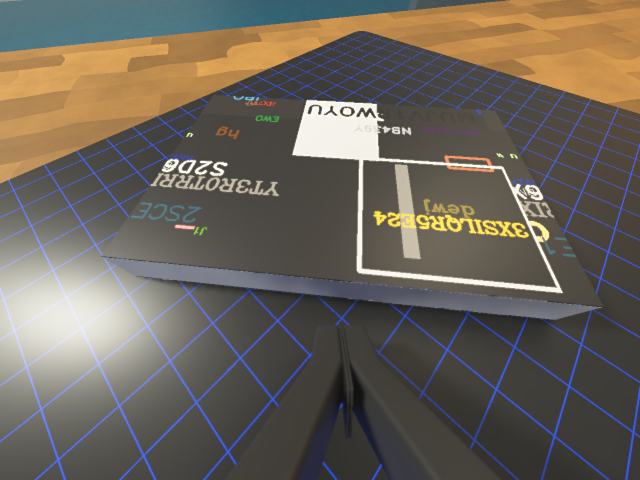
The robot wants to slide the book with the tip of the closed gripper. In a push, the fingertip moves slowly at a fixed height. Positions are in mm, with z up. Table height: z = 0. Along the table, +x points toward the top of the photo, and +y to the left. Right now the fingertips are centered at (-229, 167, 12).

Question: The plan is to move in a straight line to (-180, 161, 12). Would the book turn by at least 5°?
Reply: No.
